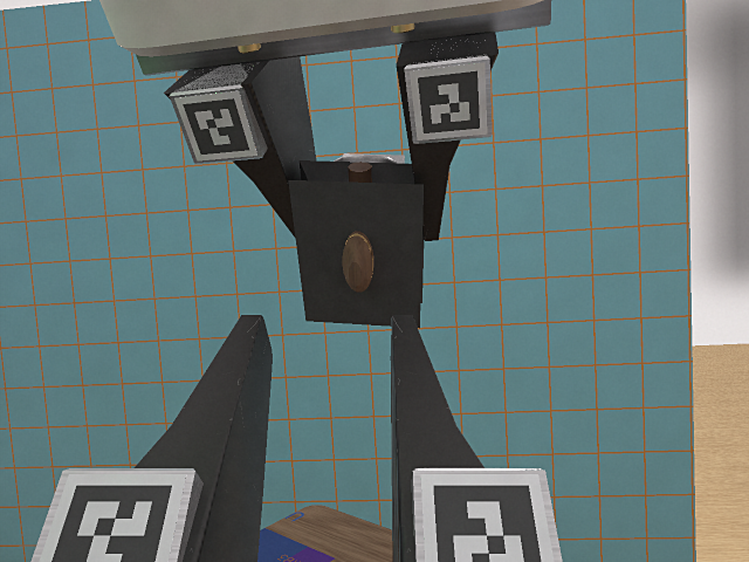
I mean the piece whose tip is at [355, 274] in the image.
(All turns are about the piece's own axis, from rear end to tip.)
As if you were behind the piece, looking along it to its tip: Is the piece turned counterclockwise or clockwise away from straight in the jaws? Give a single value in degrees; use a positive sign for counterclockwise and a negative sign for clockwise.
7.1

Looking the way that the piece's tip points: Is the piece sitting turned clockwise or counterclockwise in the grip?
Counterclockwise

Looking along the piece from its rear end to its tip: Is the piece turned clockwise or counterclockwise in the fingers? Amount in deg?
Counterclockwise, 7.1°

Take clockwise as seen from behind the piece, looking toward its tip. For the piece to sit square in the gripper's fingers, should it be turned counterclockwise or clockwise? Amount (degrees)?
Clockwise, 7.1°
